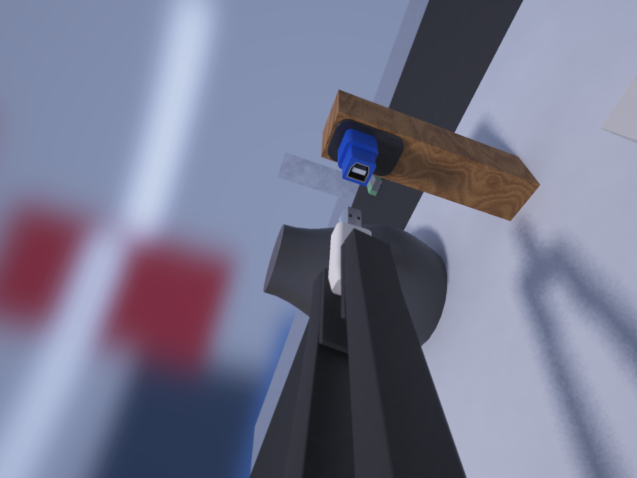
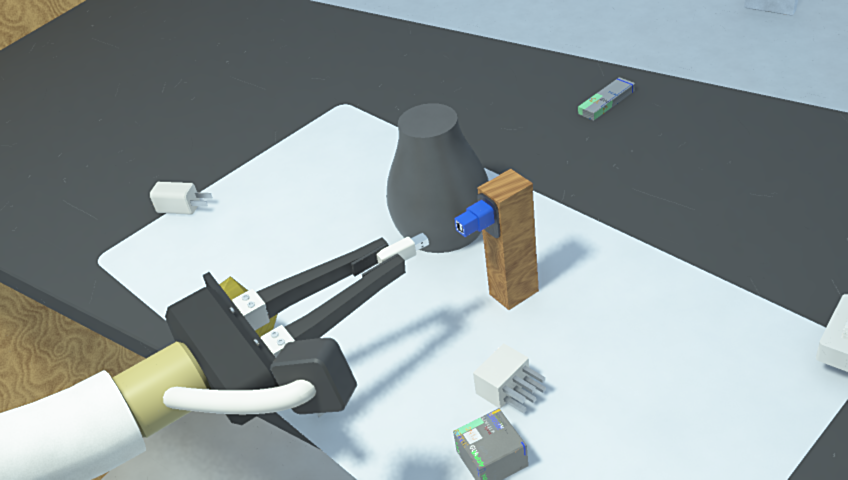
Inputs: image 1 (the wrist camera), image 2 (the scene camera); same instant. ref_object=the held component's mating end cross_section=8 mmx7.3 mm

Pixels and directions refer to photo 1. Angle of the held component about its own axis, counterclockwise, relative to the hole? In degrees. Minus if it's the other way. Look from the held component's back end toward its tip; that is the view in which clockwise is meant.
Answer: +1

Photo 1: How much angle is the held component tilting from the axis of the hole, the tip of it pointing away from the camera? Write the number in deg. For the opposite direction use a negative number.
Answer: -4

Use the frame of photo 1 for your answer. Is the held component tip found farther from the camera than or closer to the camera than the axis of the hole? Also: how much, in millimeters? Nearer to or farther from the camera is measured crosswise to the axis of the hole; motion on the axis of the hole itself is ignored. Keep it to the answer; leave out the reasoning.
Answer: farther, 4 mm
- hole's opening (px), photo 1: [359, 172]
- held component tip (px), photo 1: [351, 214]
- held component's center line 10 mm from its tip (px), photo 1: [351, 230]
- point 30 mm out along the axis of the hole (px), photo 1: [362, 208]
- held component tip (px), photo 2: [426, 239]
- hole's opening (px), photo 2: [460, 227]
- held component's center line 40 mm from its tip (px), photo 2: [380, 261]
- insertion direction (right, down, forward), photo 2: [0.80, -0.47, 0.38]
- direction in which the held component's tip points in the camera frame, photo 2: [0.85, -0.42, 0.33]
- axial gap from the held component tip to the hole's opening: 28 mm
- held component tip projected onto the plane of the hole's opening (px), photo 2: [455, 222]
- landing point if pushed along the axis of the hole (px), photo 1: [349, 180]

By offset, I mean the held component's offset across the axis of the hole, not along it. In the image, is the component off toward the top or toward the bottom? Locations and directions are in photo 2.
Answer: Top

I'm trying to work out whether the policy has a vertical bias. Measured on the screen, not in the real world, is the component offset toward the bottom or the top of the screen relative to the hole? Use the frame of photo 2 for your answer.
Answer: Top
